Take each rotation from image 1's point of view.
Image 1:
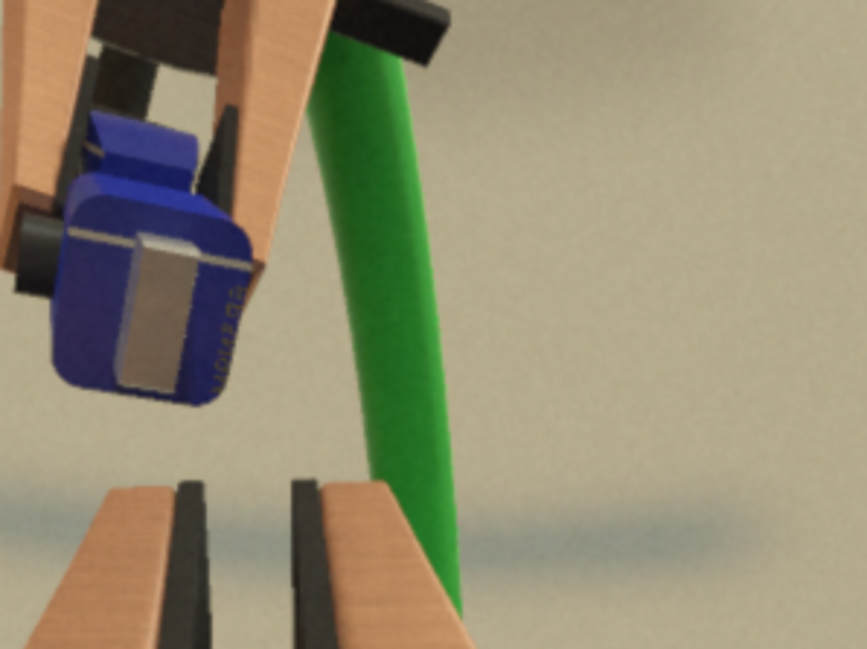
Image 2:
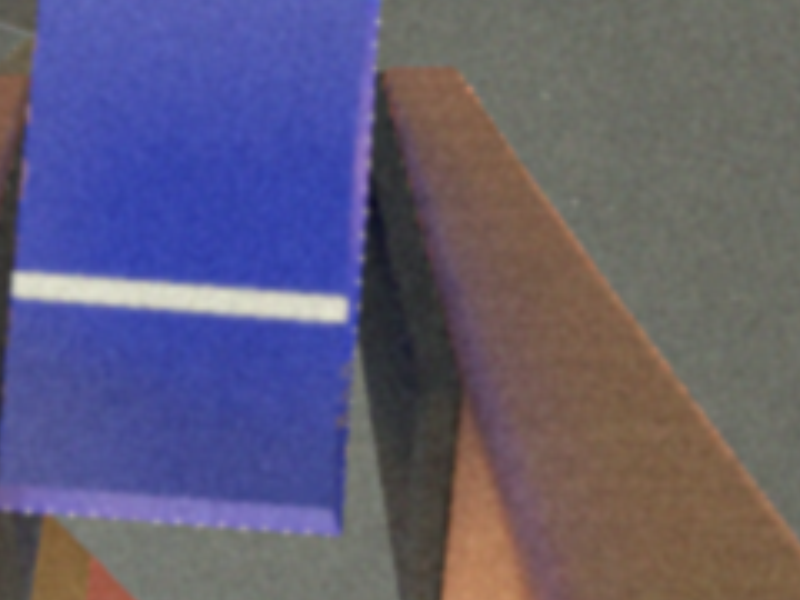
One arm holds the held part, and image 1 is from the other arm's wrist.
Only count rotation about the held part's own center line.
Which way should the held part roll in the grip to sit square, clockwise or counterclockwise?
Clockwise
